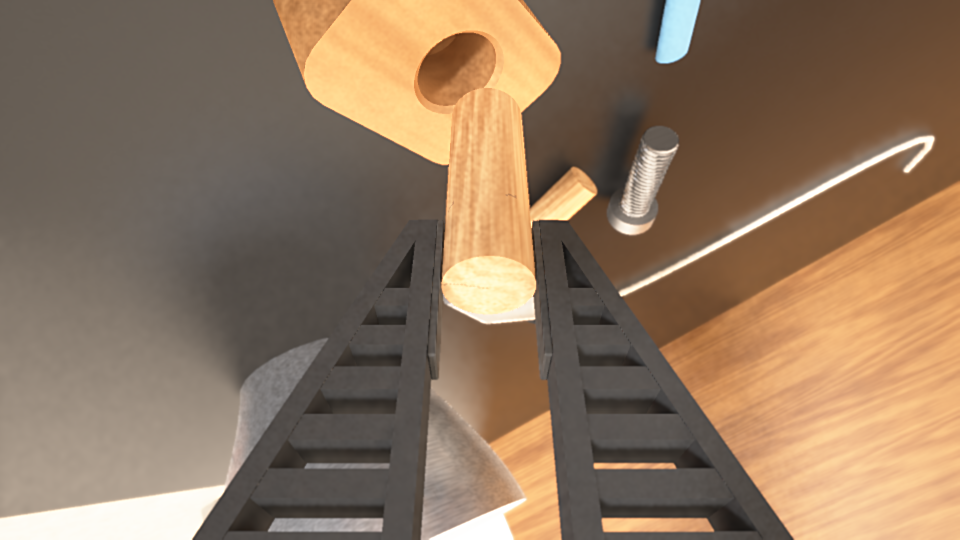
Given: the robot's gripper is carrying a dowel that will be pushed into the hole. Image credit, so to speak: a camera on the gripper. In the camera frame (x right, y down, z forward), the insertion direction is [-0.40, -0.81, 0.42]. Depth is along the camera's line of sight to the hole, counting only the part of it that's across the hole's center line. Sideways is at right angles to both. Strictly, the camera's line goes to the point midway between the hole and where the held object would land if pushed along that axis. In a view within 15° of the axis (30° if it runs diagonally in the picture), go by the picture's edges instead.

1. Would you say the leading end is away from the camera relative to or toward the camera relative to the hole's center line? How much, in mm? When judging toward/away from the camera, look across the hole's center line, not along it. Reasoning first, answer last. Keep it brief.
Leading end at [486, 119], hole at [459, 75]
Gap along the axis ≈ 10.0 mm
Pushed straight in, it lands at [464, 82]
Its miss has a component of 8.8 px away from the camera
Scale that way ≈ 4.1 px/mm
Offset = 8.8 / 4.1 = 2.1 mm
Answer: away, 2.1 mm

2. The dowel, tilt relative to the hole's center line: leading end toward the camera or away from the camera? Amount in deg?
away, 20°

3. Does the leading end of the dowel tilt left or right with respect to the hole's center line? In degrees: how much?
right, 17°
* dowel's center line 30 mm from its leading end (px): [488, 246]
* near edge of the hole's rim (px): [442, 45]
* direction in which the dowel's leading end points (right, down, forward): [0.00, -0.77, 0.63]
